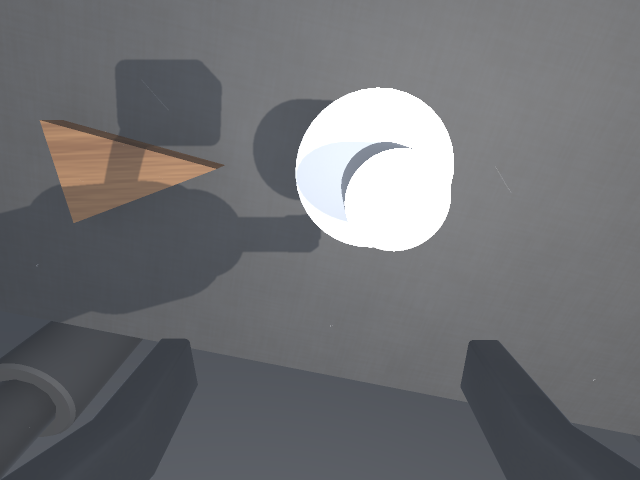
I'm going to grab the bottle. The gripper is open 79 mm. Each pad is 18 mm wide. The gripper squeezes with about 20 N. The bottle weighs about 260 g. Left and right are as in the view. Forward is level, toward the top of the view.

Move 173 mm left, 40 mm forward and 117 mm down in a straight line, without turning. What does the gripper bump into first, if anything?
Nothing
